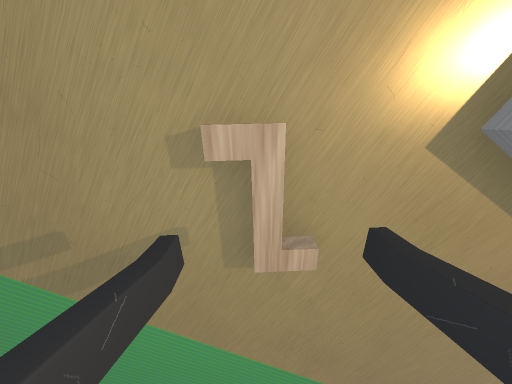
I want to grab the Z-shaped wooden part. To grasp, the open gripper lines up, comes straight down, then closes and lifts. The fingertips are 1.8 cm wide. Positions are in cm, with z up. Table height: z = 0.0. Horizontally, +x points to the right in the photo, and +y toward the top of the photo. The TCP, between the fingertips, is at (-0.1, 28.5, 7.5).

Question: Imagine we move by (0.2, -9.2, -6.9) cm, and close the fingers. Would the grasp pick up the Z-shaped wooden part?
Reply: No

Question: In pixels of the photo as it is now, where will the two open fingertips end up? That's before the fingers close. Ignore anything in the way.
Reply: (220, 279) and (308, 275)

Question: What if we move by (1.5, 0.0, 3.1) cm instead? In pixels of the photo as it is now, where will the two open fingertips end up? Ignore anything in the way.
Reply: (194, 310) and (462, 298)

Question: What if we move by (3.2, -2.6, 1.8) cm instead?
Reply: (247, 321) and (443, 312)

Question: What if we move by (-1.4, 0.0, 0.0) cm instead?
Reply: (153, 251) and (338, 243)

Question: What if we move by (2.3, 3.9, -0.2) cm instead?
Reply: (224, 173) and (434, 166)

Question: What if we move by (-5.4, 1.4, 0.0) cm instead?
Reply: (57, 227) and (258, 220)
